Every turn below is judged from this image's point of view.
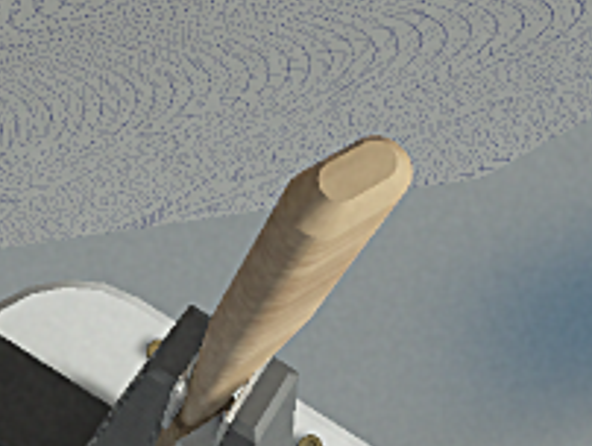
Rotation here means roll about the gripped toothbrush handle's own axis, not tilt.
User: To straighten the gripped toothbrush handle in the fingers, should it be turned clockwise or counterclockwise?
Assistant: counterclockwise
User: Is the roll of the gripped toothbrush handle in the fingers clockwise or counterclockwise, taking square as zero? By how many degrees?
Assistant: 25° clockwise
